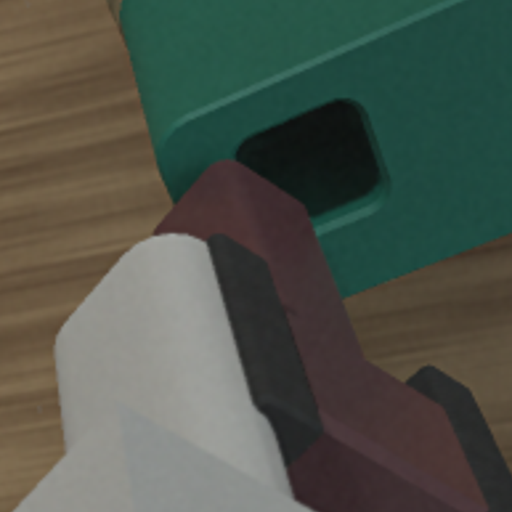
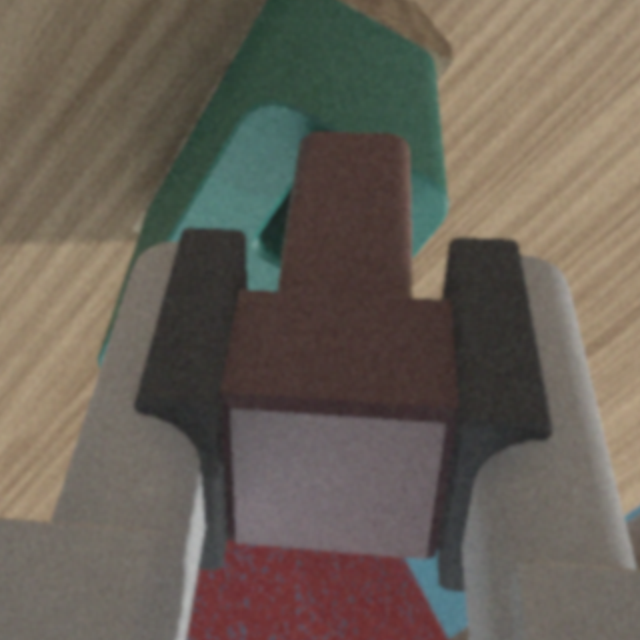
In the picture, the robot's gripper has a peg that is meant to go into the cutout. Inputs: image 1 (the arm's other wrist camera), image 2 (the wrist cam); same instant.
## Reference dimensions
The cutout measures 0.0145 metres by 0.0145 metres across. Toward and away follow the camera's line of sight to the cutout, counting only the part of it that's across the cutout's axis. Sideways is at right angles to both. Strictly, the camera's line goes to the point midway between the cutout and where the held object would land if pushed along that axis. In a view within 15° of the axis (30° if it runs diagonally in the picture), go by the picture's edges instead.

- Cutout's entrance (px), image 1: (310, 175)
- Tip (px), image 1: (229, 228)
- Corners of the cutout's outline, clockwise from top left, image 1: (228, 149), (354, 95), (390, 200), (270, 249)
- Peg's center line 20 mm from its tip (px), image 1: (259, 326)
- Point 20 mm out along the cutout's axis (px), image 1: (349, 267)
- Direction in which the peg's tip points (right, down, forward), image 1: [0.00, -0.62, 0.78]
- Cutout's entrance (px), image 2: (320, 236)
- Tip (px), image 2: (351, 181)
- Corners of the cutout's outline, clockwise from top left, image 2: (301, 174), (393, 222), (337, 292), (250, 249)
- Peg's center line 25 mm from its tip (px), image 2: (344, 296)
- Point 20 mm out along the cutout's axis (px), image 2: (312, 327)
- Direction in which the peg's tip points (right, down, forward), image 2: [0.15, -0.63, 0.76]
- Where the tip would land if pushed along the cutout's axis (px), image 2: (351, 175)
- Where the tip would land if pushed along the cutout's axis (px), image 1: (226, 222)

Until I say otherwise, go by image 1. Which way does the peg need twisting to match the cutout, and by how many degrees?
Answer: Clockwise, 29.7°

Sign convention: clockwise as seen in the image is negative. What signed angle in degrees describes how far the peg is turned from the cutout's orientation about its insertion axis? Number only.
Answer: 29.7

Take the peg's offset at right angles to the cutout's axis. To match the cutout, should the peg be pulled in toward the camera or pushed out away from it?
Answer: Pulled in

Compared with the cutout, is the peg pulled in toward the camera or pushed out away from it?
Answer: Pushed out

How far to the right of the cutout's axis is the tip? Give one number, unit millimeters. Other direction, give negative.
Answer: -11
